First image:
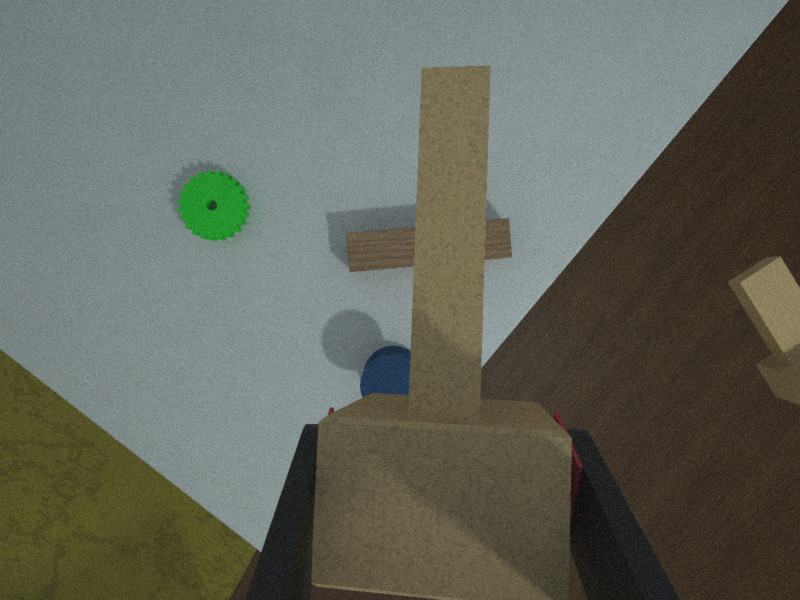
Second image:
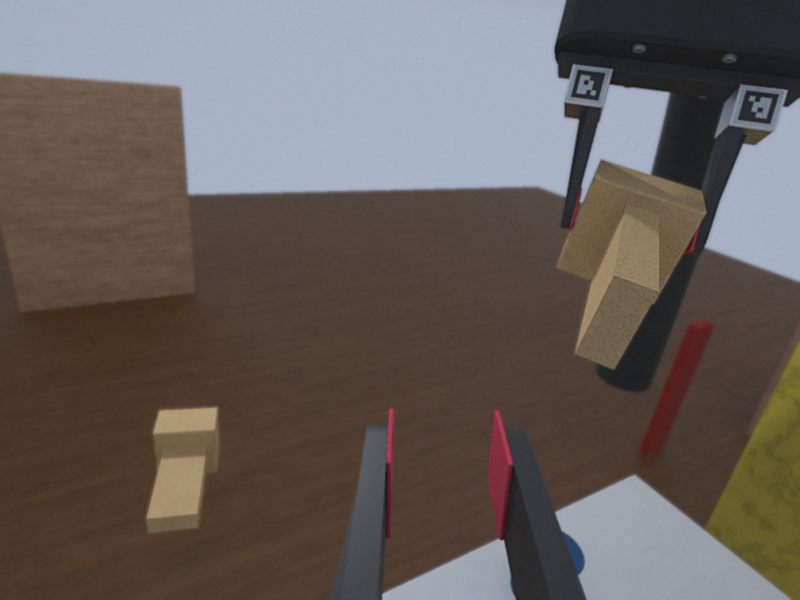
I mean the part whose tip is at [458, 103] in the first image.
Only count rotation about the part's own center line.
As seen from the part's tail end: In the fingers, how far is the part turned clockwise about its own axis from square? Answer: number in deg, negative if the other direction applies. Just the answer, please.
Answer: -8
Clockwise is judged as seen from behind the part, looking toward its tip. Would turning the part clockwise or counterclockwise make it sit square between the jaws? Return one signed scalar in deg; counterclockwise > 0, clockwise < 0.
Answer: -8
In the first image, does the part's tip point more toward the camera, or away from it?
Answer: Away
